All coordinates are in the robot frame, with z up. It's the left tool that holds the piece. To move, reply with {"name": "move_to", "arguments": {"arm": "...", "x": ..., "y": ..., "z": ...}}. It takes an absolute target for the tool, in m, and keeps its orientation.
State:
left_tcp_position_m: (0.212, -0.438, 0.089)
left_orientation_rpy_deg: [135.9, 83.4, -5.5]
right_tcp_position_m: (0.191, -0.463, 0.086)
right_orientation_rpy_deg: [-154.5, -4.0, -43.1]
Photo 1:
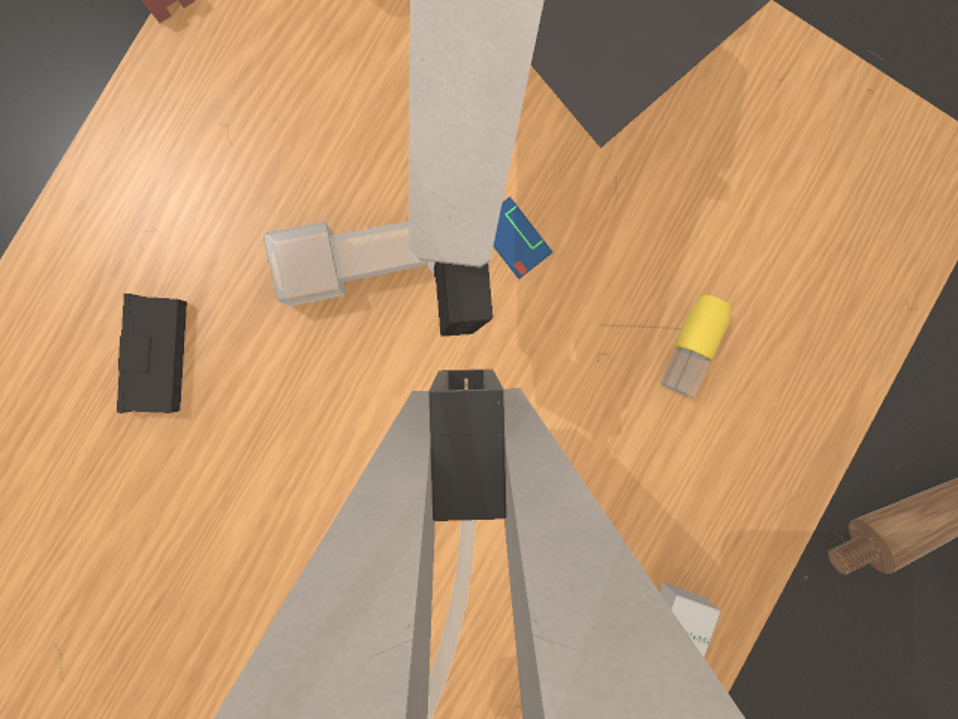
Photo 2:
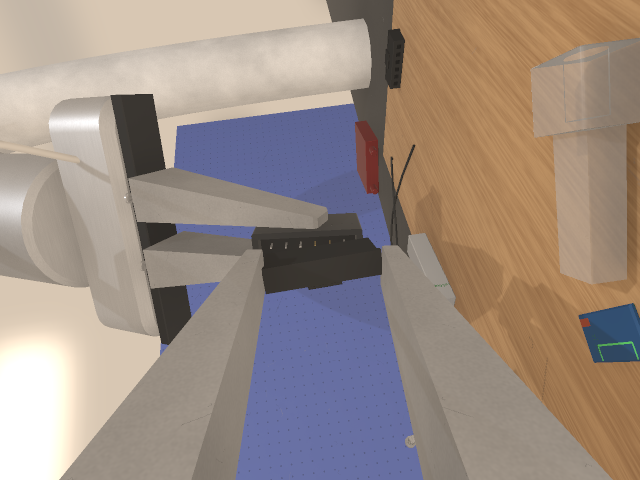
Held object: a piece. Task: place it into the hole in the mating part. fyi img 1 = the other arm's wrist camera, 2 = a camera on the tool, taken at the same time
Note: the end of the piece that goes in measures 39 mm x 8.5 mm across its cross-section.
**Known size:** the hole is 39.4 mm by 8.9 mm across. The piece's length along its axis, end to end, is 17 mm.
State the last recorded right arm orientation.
[-154.5, -4.0, -43.1]

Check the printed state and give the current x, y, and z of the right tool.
(0.191, -0.463, 0.086)

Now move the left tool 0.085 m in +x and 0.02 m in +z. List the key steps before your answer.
Now at (0.212, -0.438, 0.089)
Move by (0.085, 0.000, 0.020)
x: 0.212 + 0.085 = 0.297
y: -0.438 + 0.000 = -0.438
z: 0.089 + 0.020 = 0.109
Final answer: {"name": "move_to", "arguments": {"arm": "left", "x": 0.297, "y": -0.438, "z": 0.109}}
